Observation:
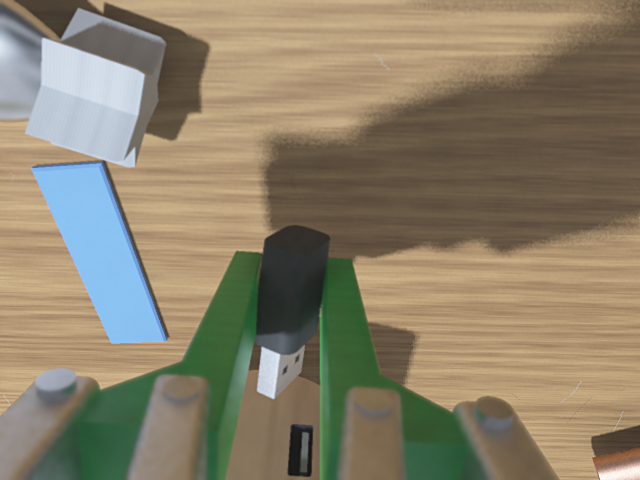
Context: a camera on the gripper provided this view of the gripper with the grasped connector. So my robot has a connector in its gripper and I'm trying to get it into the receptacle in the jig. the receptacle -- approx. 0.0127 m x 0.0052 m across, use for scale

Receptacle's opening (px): (300, 449)
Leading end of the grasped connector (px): (279, 381)
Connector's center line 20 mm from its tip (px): (289, 303)
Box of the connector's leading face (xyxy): [256, 365, 301, 400]
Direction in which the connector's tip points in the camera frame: [-0.13, 0.91, 0.39]
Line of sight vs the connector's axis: 53°
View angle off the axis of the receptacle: 32°
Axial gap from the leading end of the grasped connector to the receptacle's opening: 10.4 mm
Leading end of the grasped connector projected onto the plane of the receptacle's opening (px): (278, 410)
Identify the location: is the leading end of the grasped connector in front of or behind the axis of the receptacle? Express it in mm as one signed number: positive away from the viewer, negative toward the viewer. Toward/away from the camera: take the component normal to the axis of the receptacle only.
9.8
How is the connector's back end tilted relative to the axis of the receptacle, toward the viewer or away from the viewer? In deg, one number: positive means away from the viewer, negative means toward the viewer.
14
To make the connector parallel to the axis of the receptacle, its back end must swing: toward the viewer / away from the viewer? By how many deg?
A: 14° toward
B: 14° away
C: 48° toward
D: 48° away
A
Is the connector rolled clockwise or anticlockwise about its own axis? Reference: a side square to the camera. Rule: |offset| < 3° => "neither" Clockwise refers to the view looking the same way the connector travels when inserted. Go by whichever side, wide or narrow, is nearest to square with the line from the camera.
Clockwise
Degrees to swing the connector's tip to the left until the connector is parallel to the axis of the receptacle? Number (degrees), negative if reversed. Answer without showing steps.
-3
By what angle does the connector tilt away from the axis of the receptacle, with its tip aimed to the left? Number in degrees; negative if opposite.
3
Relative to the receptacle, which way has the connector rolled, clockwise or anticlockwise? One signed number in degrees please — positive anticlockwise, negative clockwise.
-28
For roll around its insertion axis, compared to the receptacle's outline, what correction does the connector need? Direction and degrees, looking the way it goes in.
Counterclockwise 28°
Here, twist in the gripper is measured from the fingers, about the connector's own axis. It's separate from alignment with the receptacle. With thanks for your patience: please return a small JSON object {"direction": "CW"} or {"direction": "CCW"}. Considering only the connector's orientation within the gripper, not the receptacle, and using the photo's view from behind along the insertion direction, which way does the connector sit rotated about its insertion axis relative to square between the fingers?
{"direction": "CW"}
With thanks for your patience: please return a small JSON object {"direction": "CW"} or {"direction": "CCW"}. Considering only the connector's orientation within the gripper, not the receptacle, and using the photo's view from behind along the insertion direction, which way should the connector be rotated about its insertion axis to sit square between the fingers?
{"direction": "CCW"}
